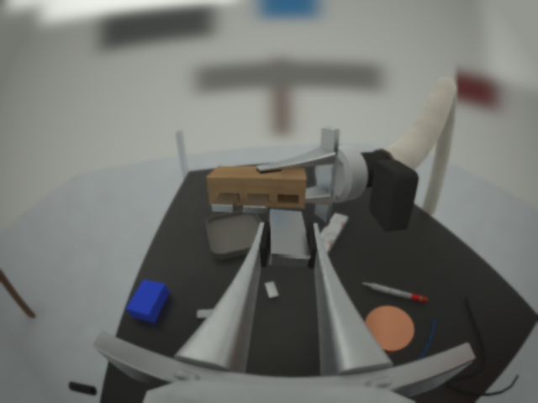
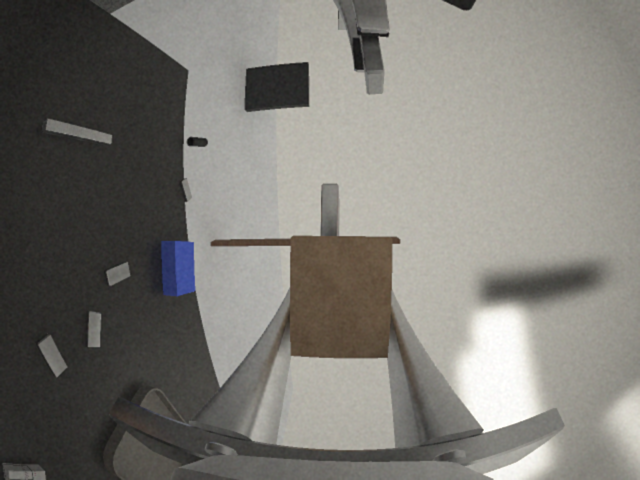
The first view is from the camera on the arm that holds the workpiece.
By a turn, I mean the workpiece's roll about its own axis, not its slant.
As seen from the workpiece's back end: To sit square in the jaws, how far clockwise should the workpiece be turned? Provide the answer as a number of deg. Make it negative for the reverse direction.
-7.6

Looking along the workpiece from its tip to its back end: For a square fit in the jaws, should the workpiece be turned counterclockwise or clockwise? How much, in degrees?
Clockwise, 7.6°

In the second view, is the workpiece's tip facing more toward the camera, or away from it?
Toward

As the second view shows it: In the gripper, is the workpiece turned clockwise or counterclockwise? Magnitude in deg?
Counterclockwise, 7.6°
